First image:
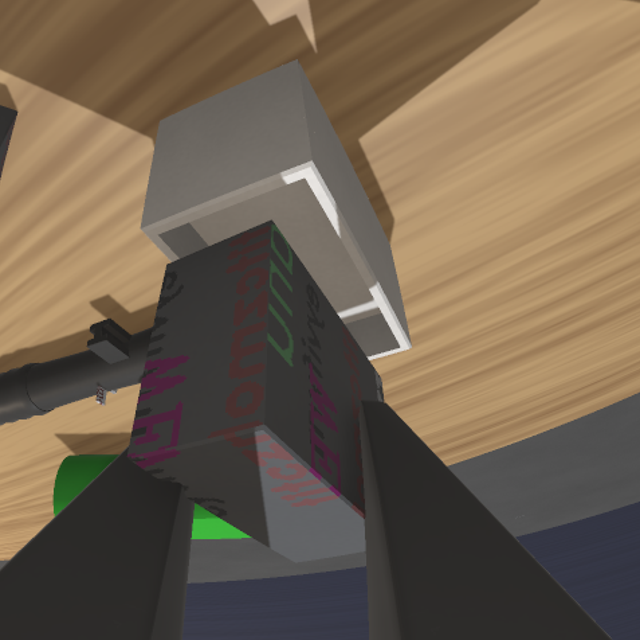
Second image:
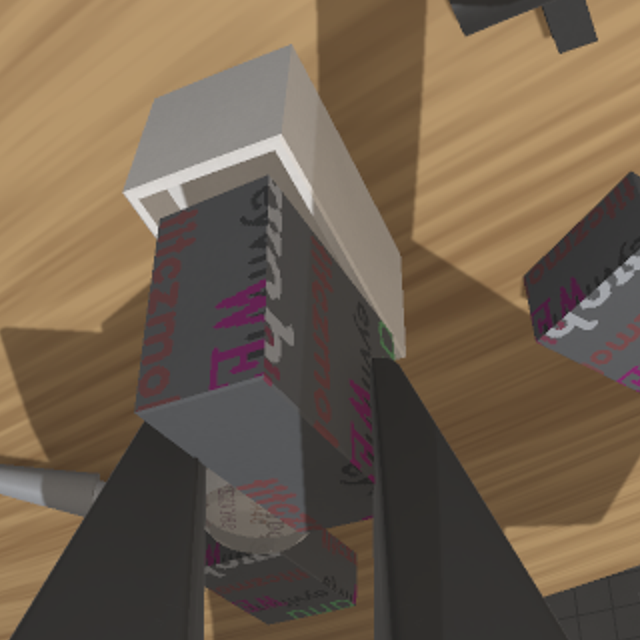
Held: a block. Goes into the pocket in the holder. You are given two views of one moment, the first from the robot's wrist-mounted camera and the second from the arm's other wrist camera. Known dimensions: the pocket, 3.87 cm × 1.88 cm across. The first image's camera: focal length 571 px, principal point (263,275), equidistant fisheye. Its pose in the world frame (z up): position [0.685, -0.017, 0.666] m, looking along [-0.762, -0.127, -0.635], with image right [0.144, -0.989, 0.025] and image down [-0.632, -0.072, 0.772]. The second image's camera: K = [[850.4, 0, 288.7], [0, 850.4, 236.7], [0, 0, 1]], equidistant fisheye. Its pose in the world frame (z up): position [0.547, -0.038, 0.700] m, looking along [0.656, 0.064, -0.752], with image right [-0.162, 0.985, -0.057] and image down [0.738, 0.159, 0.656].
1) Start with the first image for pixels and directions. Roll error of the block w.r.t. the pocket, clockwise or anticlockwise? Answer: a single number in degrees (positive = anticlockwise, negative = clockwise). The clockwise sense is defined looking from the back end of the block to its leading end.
+3.3

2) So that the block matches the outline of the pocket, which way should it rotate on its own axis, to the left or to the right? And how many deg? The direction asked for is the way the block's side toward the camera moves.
right, 3.3 deg

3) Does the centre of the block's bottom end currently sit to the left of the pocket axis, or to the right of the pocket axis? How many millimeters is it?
left, 1.8 mm

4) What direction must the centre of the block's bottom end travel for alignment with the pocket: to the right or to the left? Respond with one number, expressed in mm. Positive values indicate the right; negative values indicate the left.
+1.8

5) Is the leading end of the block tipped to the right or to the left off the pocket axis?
right

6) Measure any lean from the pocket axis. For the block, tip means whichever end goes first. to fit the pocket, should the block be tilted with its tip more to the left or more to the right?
left

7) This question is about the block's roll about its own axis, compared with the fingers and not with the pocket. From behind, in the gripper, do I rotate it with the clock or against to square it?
with

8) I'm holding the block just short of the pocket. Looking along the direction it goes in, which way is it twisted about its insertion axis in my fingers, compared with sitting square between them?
Counterclockwise

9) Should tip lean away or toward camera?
toward

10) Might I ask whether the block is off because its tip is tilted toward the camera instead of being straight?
No

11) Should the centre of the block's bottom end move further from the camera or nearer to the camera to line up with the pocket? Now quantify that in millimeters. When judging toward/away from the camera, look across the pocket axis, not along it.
nearer, 2.9 mm

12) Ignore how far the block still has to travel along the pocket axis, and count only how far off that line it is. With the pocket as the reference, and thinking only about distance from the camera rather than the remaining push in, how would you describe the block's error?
Further from the camera than the target

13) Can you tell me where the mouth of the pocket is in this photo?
(297,299)

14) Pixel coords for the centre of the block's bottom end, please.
(285,326)

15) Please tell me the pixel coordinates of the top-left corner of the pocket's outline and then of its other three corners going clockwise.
(157,234), (304,177), (400,347), (291,377)

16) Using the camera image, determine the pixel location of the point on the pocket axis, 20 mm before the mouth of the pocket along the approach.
(307,437)

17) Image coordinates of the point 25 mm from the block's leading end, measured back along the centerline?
(283,497)

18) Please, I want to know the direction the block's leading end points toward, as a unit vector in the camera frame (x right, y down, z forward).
[0.03, -0.70, 0.72]

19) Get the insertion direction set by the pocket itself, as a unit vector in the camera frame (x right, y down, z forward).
[-0.03, -0.77, 0.64]

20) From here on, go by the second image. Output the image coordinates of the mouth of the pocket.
(274,283)

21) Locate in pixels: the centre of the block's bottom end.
(285,279)

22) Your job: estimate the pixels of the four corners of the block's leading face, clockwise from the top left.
(159,216), (268,172), (392,333), (298,362)

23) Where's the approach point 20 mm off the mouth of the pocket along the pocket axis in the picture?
(262,403)

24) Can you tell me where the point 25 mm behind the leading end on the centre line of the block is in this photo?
(284,454)

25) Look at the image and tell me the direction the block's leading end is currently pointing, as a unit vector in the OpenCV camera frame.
[0.00, -0.74, 0.67]

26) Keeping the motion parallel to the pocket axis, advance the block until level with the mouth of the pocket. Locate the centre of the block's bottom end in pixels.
(286,267)

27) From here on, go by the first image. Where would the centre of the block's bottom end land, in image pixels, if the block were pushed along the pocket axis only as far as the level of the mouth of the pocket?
(285,312)

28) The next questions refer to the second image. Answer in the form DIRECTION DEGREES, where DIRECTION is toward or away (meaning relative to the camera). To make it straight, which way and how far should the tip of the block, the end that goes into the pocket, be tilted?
away 6.2

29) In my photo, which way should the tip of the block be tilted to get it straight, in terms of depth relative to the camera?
Away from the camera

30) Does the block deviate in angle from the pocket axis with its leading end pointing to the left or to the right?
left

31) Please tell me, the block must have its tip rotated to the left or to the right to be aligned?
To the right.

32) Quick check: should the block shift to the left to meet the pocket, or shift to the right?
It should shift to the left.

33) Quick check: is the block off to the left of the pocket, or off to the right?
It's off to the right.
